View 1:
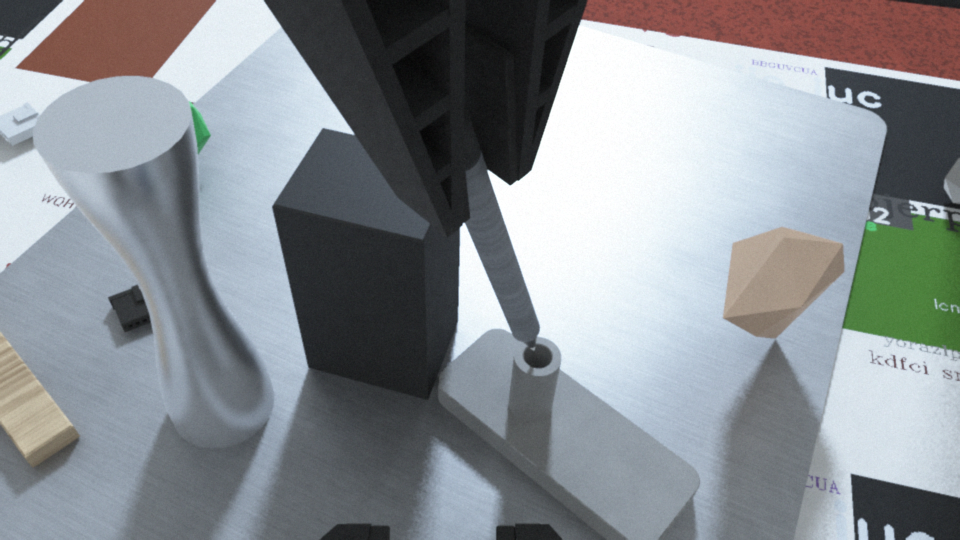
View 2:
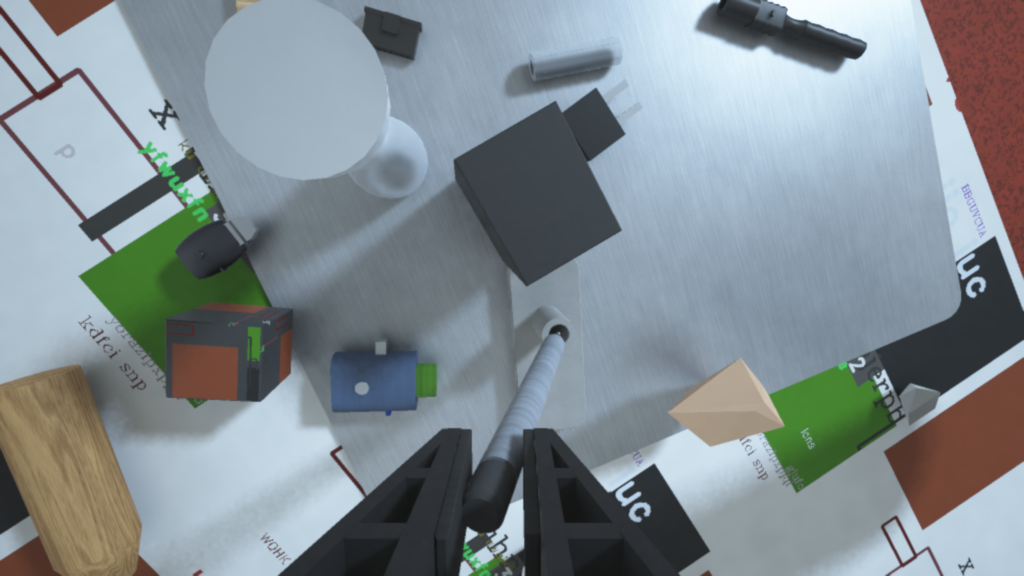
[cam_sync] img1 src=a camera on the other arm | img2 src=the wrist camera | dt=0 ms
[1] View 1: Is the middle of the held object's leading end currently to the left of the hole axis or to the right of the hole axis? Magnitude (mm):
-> left, 1.6 mm
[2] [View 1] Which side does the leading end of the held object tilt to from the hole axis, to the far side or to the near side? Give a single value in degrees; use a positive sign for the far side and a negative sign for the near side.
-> 16
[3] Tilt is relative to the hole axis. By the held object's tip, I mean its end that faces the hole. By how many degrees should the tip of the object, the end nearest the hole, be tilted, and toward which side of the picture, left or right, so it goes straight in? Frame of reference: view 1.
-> 11° to the left
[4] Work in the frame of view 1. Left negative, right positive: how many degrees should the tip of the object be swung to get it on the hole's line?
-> -11°
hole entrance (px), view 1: (537, 355)
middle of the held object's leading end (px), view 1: (533, 349)
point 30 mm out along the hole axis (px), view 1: (547, 295)
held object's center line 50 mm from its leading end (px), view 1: (506, 279)
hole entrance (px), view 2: (558, 334)
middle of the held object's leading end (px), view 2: (558, 333)
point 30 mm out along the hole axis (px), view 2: (576, 356)
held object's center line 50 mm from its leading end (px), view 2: (540, 375)
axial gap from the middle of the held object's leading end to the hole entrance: 2.9 mm
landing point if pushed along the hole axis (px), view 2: (557, 331)
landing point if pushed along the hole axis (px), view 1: (532, 354)
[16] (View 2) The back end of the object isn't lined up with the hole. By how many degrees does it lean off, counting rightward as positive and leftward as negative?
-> -19°
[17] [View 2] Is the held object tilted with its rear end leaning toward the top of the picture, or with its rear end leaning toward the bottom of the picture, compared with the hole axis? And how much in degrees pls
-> down, 1 degree
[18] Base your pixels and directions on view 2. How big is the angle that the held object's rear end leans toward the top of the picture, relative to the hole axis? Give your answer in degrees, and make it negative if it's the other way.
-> -1
